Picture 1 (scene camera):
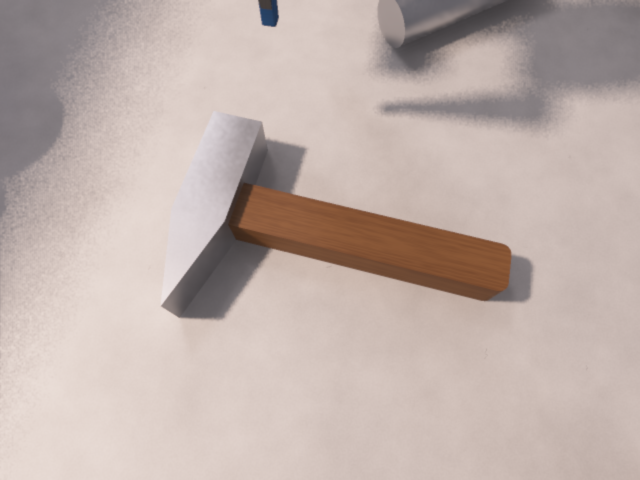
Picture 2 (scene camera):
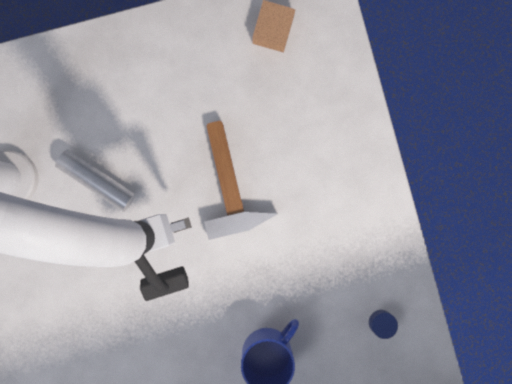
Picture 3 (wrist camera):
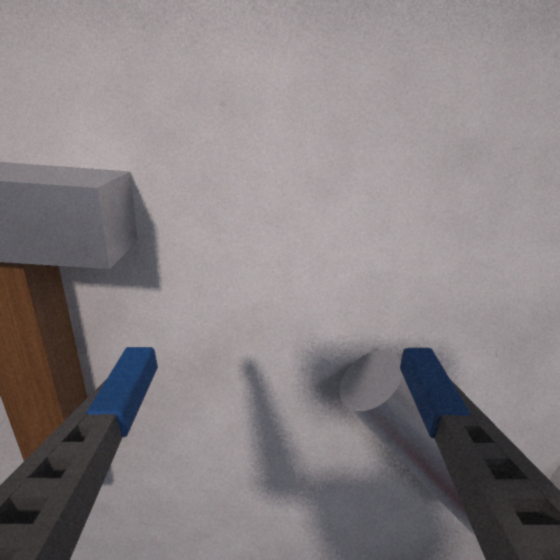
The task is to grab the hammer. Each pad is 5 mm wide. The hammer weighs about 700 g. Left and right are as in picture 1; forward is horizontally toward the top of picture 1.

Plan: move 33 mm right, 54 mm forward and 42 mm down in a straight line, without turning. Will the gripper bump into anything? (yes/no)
no
